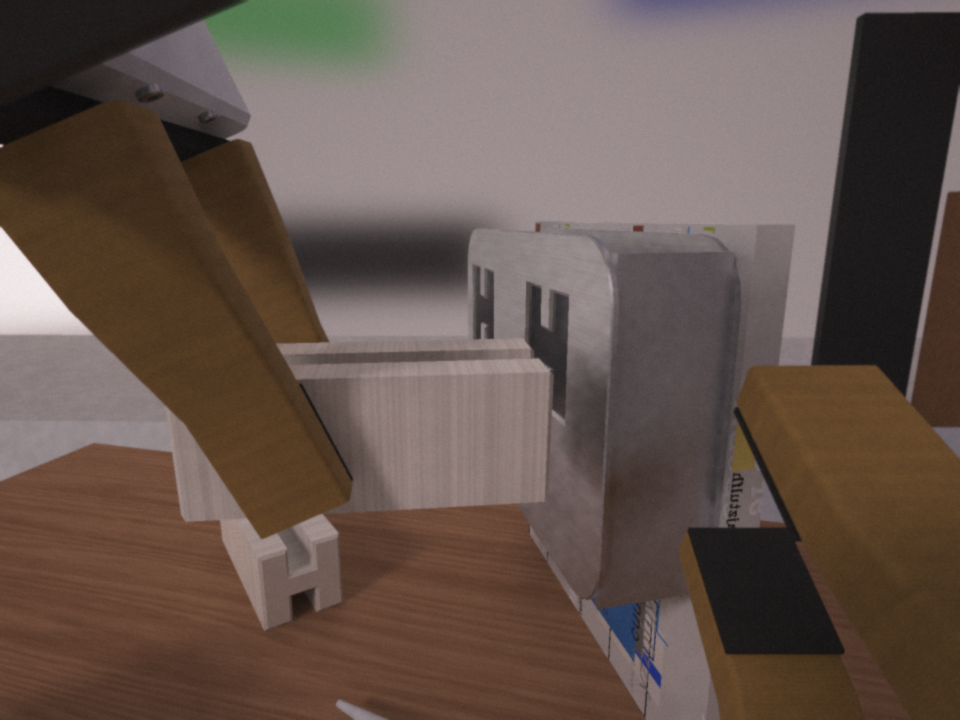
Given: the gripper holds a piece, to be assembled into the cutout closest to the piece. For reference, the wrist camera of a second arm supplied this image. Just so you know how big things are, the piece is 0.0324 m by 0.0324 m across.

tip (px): (537, 413)
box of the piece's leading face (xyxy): [524, 346, 553, 487]
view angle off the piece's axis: 78°
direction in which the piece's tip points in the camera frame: [0.99, -0.03, 0.12]
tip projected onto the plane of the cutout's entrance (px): (570, 411)

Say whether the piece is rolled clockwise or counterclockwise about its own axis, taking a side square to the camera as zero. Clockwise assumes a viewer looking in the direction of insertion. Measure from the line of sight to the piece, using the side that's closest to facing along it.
clockwise

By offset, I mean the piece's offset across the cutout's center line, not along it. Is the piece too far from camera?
No

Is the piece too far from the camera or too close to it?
Too close to the camera, by 17 mm.

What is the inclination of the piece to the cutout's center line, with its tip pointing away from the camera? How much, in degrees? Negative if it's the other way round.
-6

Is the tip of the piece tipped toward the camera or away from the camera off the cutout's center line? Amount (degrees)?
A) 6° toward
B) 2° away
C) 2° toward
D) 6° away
A

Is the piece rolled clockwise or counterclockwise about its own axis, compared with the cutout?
clockwise

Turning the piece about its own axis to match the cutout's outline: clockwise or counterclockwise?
counterclockwise

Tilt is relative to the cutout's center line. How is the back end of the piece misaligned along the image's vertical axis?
Tilted up

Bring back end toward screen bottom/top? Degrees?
Toward screen bottom, 2°
